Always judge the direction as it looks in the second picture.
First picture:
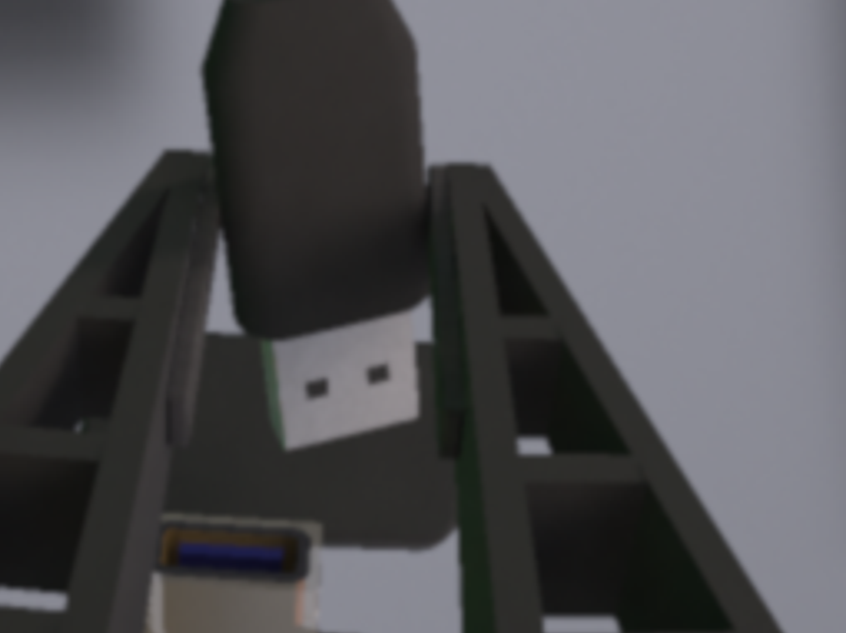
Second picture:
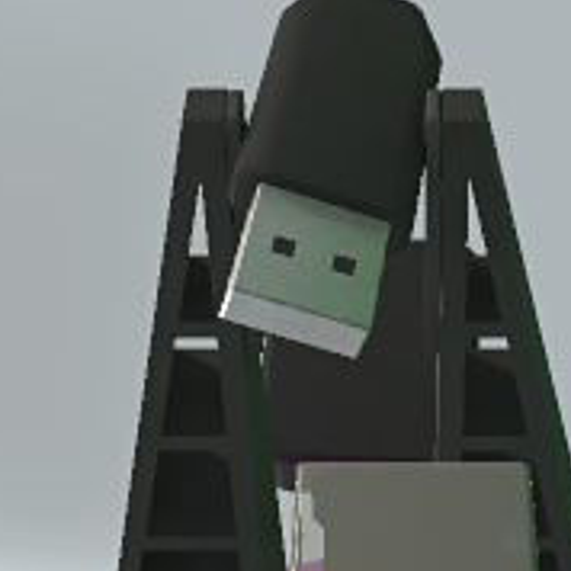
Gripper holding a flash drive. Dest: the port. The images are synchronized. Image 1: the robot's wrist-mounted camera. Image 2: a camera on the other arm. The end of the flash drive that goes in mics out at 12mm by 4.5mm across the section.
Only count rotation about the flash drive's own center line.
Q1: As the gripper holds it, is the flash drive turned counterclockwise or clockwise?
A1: Clockwise
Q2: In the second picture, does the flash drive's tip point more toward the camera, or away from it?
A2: Toward
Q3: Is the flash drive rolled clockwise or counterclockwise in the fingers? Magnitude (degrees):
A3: Clockwise, 18°
